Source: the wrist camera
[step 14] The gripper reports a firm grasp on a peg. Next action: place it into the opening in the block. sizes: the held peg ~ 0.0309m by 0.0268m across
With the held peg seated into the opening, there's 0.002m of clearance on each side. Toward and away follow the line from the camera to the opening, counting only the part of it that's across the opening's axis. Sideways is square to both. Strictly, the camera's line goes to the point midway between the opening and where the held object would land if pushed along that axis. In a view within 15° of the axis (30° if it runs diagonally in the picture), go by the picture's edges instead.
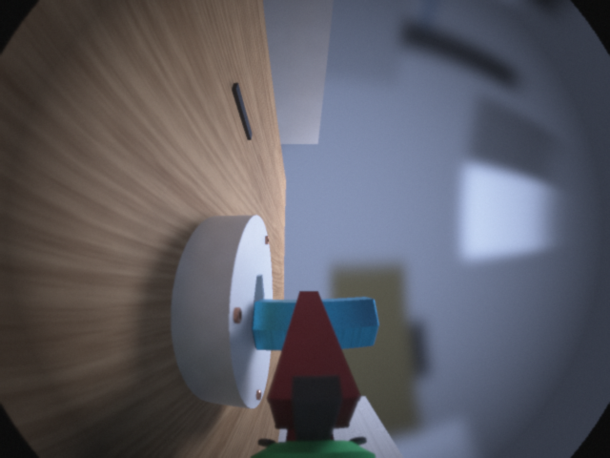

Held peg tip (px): (257, 323)
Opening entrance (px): (259, 299)
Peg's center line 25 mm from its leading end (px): (301, 324)
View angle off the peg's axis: 79 degrees
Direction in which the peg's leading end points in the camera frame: [-1.00, 0.01, -0.03]
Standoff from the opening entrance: 1.8 mm
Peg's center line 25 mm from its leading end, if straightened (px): (301, 324)
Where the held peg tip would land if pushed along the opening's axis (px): (253, 323)
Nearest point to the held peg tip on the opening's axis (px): (262, 300)
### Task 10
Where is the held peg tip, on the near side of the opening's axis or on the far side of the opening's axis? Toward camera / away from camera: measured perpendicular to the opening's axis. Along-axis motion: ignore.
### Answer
Near side
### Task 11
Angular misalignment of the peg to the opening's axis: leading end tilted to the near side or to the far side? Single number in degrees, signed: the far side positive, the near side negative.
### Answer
-1
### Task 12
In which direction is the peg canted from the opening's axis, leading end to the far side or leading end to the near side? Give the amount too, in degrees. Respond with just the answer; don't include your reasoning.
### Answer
1 degree to the near side
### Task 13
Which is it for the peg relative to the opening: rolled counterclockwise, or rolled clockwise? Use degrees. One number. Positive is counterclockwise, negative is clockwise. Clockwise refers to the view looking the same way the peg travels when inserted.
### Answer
-1
